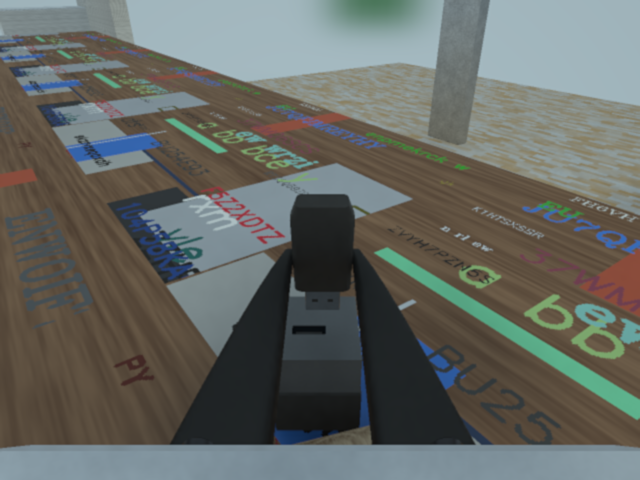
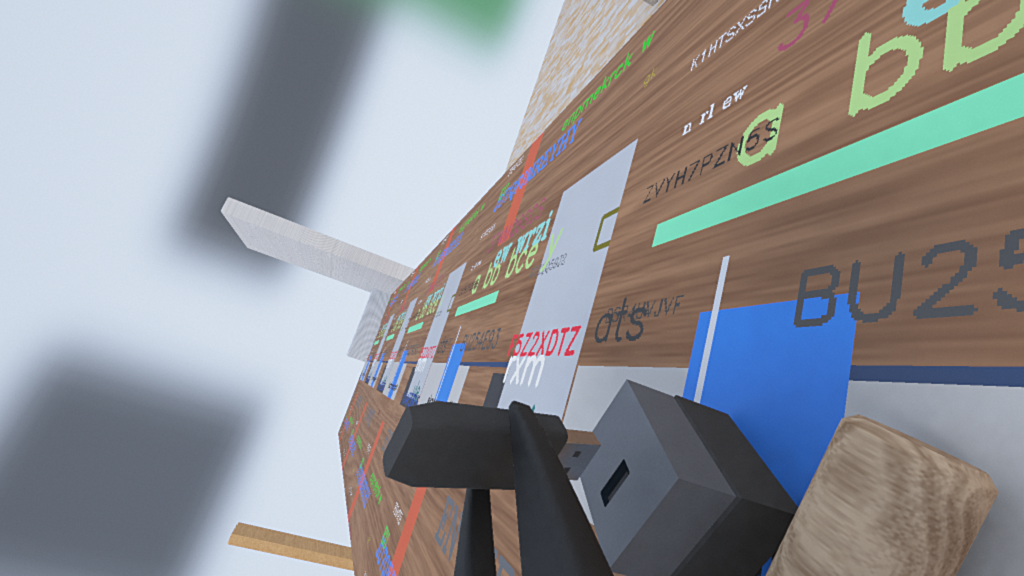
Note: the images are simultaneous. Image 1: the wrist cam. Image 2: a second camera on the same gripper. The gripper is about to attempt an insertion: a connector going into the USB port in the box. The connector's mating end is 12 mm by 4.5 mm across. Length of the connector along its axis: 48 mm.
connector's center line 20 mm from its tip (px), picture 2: (517, 451)

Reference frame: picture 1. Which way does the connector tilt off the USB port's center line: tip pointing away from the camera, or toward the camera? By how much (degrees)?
16 degrees away

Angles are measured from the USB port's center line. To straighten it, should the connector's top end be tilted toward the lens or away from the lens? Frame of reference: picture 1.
Away from the lens, 16 degrees.
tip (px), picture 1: (322, 305)
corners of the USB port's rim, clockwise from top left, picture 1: (292, 325), (325, 325), (325, 334), (291, 334)

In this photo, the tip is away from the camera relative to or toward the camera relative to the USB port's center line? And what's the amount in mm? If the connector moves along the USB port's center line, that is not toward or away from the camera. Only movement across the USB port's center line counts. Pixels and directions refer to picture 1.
0.1 mm away
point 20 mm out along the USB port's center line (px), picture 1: (308, 285)
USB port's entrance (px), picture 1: (308, 329)
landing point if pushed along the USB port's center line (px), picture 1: (322, 329)
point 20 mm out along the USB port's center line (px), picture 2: (545, 462)
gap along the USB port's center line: 11.4 mm

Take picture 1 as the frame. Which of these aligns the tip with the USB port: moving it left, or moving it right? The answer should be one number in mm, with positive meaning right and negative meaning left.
-5.1
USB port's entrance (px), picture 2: (614, 483)
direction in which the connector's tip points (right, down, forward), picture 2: [0.83, 0.23, 0.50]

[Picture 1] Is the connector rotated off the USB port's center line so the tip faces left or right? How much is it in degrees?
0 degrees
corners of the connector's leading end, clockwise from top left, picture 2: (593, 431), (602, 445), (577, 481), (569, 466)
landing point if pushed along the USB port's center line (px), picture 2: (624, 468)
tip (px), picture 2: (585, 456)
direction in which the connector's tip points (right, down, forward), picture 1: [0.00, 0.69, 0.73]

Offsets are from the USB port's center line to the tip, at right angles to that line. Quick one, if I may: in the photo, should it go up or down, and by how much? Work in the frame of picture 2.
Down, 4.1 mm
